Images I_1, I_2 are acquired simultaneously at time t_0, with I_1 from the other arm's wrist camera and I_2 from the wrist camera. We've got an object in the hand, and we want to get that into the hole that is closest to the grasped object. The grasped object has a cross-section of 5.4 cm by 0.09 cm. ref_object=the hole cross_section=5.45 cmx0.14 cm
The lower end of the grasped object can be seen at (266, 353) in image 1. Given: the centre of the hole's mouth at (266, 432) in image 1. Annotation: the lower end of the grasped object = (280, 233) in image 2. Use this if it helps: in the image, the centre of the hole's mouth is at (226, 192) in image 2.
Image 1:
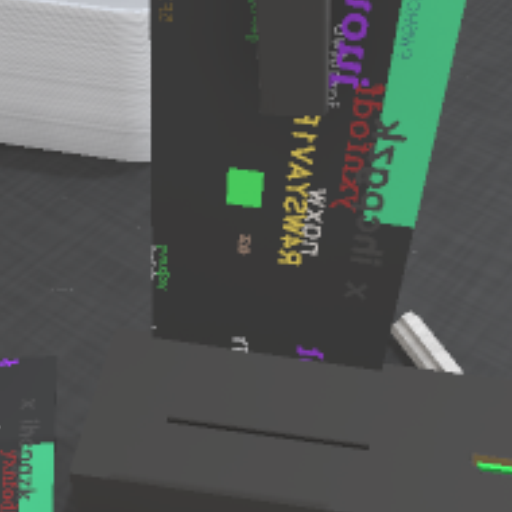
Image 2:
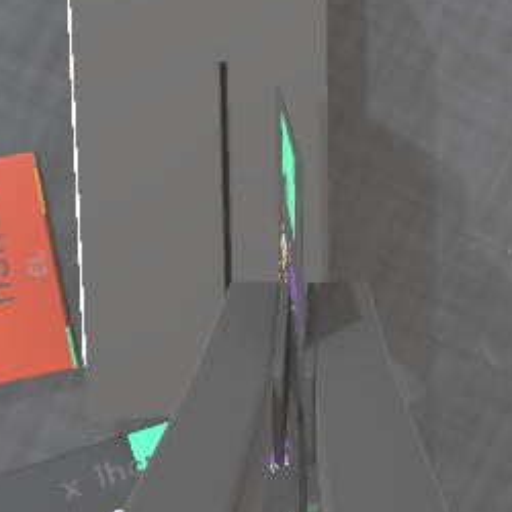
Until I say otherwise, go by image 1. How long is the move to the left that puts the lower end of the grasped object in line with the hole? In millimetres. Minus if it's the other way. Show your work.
Tip at (266, 353), hole at (266, 432)
Gap along the axis ≈ 37.2 mm
Pushed straight in, it lands at (259, 448)
Its miss has a component of 5.1 px to the left
Scale that way ≈ 3.75 px/mm
Offset = 5.1 / 3.75 = 1.4 mm
So: -1.4
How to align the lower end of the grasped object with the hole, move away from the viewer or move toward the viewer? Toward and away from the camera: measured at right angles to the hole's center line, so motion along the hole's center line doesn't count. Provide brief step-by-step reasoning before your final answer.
Image 1: tip at (266, 353), hole at (266, 432)
Image 2: tip at (280, 233), hole at (226, 192)
Let g be the gap along the axis, d the offset away from image 1's camera, and s the offset to the right in image 1
s ≈ -1.4 mm
In image 1 it looks 18.5 mm out along the axis: 0.61 g + 0.79 d = 18.5
In image 2 it looks 4.3 mm across the axis (right is positive): -0.9 d + 0.43 s = 4.3
Solving: g = 37.4 mm, d = -5.4 mm
So: away
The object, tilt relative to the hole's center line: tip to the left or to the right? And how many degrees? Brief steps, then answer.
Tip at (266, 353)
50 mm back along its center line: (287, 157)
If it were straight, that would be at (278, 175)
The difference has a component of 7.4 px to the right
At about 5.19 px/mm, that's 7.4 / 5.19 = 1.4 mm
Its tail end leans asin(1.4 / 50) = 2° that way, so its tip points to the left
So: 2° left
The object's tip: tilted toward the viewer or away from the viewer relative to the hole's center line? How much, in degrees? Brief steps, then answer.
If it were straight, the object would be seen about 43° from end-on
It's seen about 50° from end-on
Its tail end leans 50 - 43 = 7° away from the viewer, so its tip points toward the viewer
So: 7° toward
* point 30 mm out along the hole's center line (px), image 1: (271, 357)
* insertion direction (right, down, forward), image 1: [-0.03, 0.59, 0.81]
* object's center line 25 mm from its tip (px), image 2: (284, 264)
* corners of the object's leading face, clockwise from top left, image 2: (275, 94), (280, 94), (285, 367), (280, 367)
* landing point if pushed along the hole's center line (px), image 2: (252, 195)
